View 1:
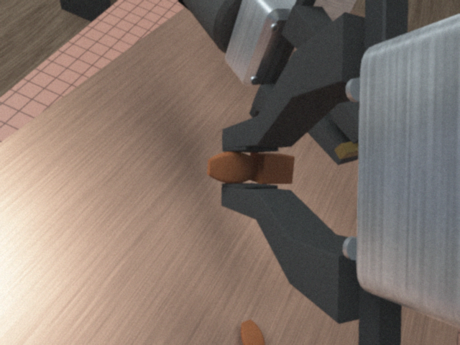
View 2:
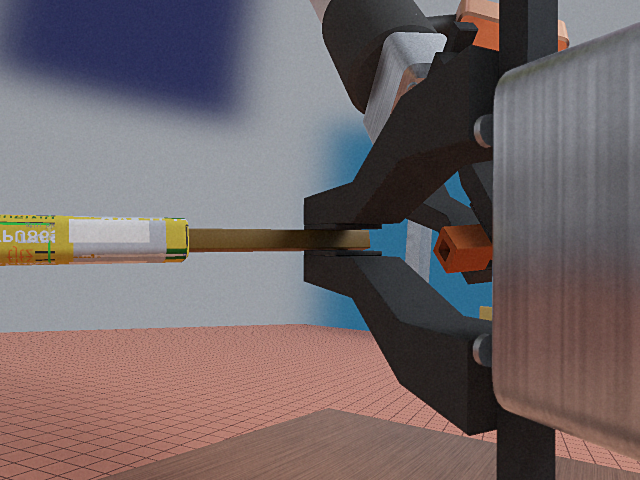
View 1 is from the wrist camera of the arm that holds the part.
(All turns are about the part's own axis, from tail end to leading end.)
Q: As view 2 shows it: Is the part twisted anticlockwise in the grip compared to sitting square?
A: Yes
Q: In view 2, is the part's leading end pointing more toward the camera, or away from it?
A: Toward
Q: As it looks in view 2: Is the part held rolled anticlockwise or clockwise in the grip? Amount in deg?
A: Anticlockwise, 7 degrees
